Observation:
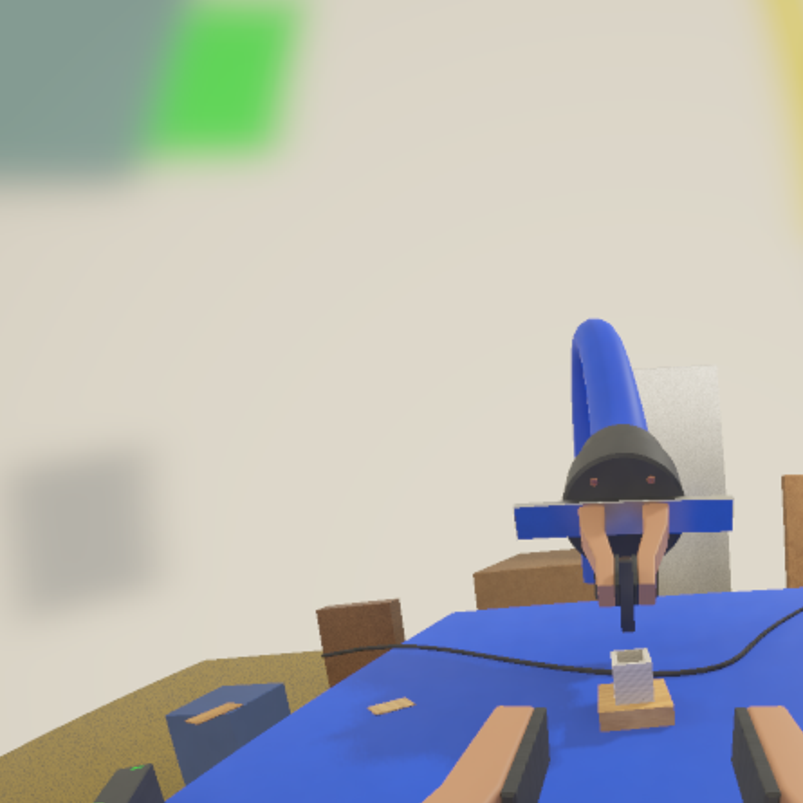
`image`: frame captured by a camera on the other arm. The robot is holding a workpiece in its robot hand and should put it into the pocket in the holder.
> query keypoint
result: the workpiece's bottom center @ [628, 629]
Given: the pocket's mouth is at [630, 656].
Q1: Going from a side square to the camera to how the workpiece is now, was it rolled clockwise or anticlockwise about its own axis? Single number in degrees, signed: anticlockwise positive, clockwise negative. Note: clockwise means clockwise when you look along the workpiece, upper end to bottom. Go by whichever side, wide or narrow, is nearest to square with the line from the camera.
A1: 0
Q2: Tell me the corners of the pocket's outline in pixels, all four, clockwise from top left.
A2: [616, 652], [641, 649], [645, 661], [617, 663]
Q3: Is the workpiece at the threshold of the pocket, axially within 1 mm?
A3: no
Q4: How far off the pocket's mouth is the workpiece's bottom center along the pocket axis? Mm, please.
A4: 14.5 mm
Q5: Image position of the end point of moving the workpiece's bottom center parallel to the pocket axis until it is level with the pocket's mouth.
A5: [630, 658]
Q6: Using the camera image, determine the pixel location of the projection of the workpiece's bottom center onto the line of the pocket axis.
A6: [628, 627]
